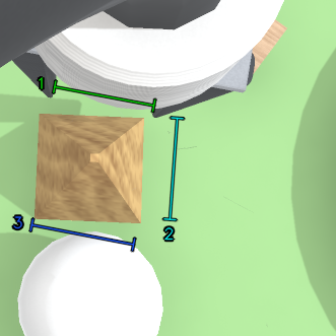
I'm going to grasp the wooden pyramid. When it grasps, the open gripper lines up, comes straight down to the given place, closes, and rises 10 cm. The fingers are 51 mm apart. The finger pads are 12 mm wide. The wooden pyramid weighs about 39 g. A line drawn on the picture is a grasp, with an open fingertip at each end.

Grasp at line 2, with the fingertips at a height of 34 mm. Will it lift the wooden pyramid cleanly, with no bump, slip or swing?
No
